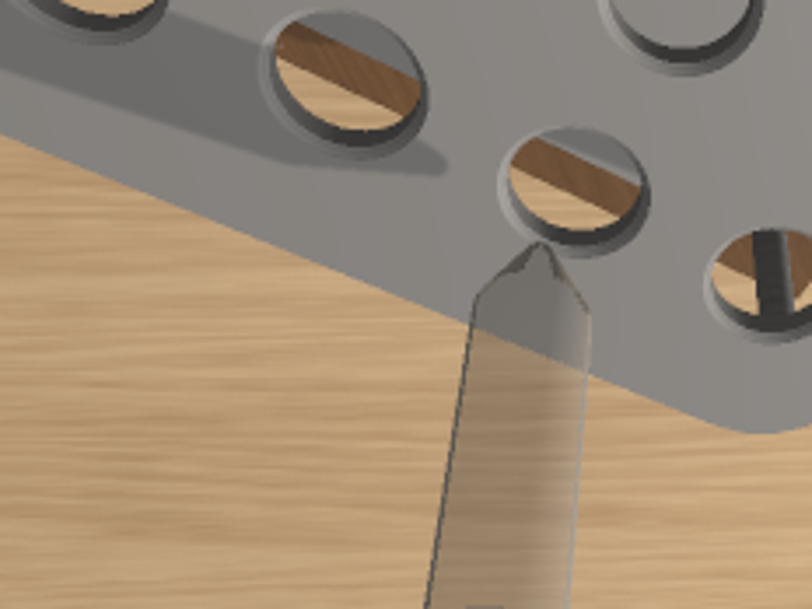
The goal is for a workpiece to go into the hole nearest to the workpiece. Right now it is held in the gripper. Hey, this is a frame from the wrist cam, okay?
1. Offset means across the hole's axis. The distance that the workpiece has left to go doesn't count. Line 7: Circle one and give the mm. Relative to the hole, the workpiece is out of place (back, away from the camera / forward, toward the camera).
Back, away from the camera, 2.1 mm

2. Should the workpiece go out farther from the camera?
No

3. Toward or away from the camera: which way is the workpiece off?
Away from the camera

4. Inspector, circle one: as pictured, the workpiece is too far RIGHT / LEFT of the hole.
Left

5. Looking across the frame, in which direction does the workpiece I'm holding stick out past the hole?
To the left.

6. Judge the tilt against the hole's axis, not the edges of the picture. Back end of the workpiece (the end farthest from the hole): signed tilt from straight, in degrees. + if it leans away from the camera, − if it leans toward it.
3.7°
